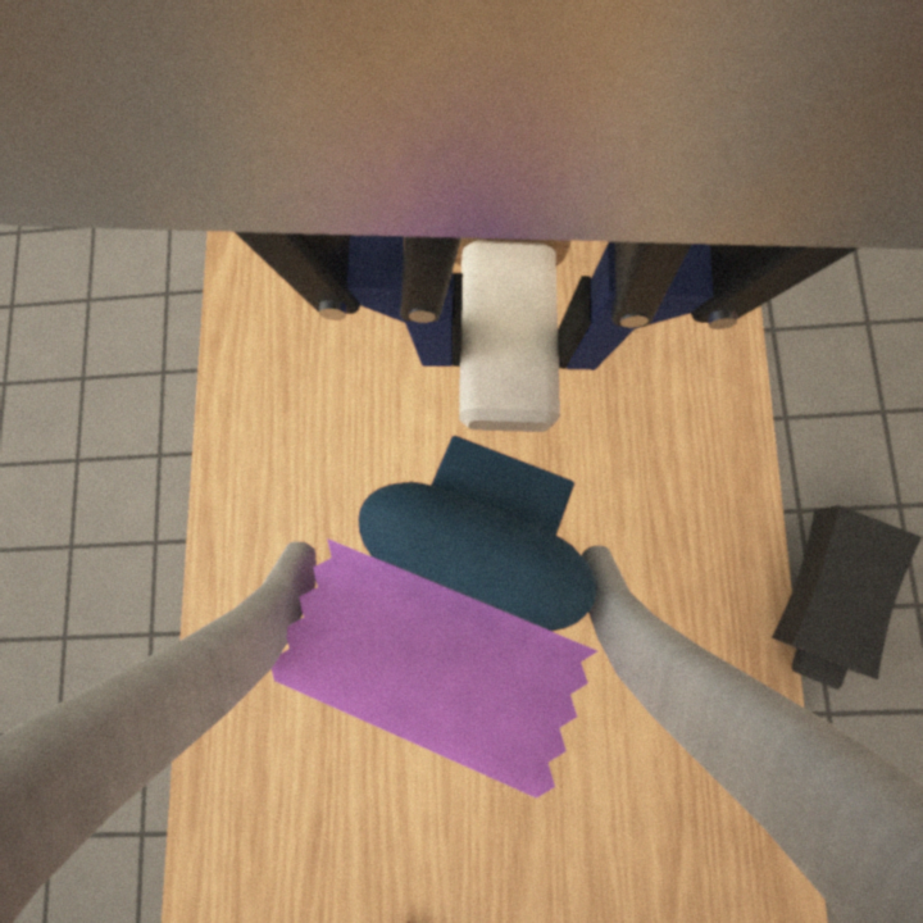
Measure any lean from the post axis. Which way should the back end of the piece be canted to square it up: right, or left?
It should be canted right.

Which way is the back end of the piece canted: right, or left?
It's canted left.

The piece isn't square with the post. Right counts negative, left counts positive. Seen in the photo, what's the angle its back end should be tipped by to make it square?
-20.9°

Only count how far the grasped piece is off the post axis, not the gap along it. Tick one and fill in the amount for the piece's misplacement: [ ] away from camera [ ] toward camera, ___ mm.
Toward camera, 3 mm

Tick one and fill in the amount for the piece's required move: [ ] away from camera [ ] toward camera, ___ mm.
Away from camera, 3 mm

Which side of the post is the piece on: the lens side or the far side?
the lens side

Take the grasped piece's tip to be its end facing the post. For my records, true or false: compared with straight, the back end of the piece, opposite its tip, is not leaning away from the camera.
True
